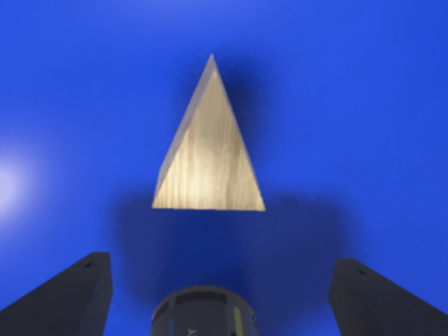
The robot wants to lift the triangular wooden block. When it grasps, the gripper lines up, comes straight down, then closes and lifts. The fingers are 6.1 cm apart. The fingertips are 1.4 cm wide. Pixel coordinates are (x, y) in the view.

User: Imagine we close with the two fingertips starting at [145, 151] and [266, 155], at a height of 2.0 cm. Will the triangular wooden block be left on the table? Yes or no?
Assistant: No
